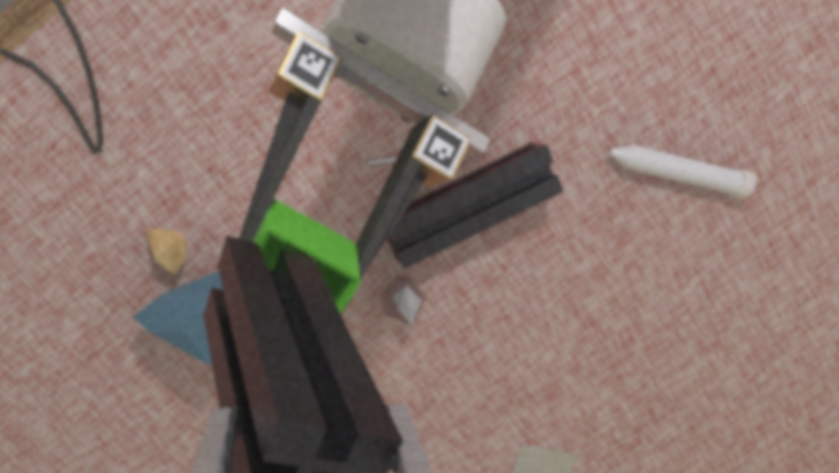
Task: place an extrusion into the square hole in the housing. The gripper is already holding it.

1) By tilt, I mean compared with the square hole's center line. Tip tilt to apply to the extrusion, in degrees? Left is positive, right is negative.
-12°
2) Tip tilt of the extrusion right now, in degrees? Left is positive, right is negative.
+12°
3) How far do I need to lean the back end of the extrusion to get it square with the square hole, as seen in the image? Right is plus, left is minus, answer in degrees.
-12°
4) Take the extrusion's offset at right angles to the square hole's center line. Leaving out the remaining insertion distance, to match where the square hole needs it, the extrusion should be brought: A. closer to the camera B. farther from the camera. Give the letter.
B
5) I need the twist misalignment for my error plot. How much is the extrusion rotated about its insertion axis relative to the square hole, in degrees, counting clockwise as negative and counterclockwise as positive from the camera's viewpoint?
11°
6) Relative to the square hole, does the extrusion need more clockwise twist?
Yes.
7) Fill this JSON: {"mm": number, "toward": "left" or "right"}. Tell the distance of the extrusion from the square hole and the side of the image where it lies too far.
{"mm": 11.4, "toward": "left"}
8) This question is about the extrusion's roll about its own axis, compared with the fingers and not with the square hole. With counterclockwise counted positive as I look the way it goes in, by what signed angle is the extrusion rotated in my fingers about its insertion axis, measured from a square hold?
-20°
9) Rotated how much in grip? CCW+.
-20°
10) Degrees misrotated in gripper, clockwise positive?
+20°
